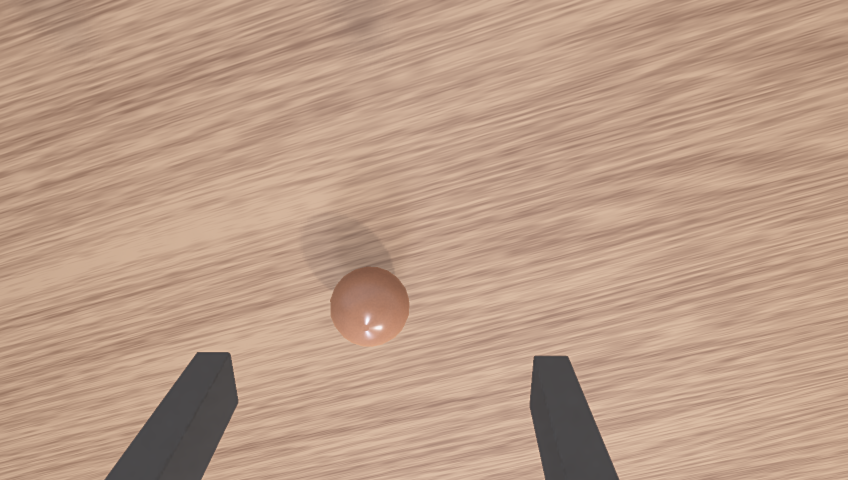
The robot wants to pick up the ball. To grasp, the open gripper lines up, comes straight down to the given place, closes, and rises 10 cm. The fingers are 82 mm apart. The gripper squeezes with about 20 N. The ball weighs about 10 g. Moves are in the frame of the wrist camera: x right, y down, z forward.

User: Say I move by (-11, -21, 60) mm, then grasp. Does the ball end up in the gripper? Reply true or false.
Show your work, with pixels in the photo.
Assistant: Open fingertips: (257, 286) and (473, 287)
Their height above the table: 26 mm
Way in: clear.
The fingers overlap it by 5 mm from their tips.
They meet a corner or a slope.
That's too steep for friction to hold.
Answer: false
